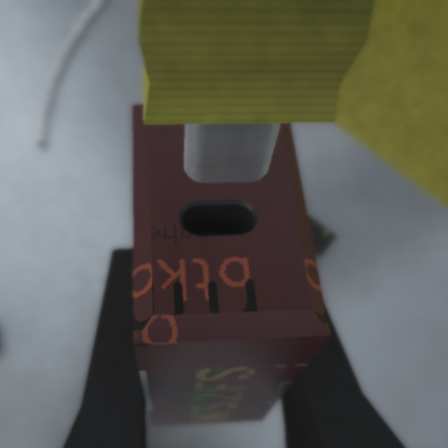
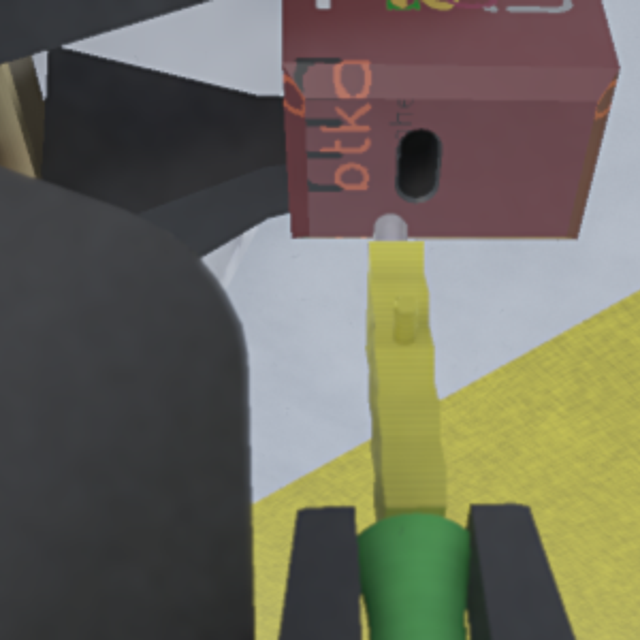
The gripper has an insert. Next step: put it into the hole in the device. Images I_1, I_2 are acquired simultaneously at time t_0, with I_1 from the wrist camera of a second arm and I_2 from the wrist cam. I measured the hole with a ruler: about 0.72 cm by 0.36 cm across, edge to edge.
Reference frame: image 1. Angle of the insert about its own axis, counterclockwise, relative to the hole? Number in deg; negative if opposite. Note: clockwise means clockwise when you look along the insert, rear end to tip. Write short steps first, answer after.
Across its tip, its midline runs from [184, 169] to [267, 167]
Matched to the hole, that would run from [184, 169] to [267, 167]
So it's rolled about 0°
=> 0
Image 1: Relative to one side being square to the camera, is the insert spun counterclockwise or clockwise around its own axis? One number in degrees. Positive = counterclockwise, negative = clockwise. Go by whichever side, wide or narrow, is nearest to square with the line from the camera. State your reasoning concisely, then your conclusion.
Across its tip, its midline runs from [184, 169] to [267, 167]
Square to the camera, that would run from [184, 162] to [267, 174]
So it's rolled about 12° counterclockwise
=> 12
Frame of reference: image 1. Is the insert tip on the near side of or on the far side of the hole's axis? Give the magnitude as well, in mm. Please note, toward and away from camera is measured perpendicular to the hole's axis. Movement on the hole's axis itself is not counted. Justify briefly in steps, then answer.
Image 1: tip at [225, 168], hole at [218, 217]
Image 2: tip at [389, 243], hole at [418, 167]
Let g be the gap along the axis, d the offset away from image 1's camera, and s the offset to the right in image 1
s ≈ 0.0 mm
In image 1 it looks 3.7 mm out along the axis: 0.58 g + 0.82 d = 3.7
In image 2 it looks -3.2 mm across the axis (right is positive): 0.94 d - 0.35 s = -3.2
Solving: g = 11.2 mm, d = -3.4 mm
=> Near side, 3.4 mm
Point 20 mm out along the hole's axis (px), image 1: [245, 31]
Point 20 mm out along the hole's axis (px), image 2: [434, 322]
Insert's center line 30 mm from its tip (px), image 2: [409, 528]
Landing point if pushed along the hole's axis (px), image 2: [382, 160]
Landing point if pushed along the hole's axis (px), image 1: [214, 246]
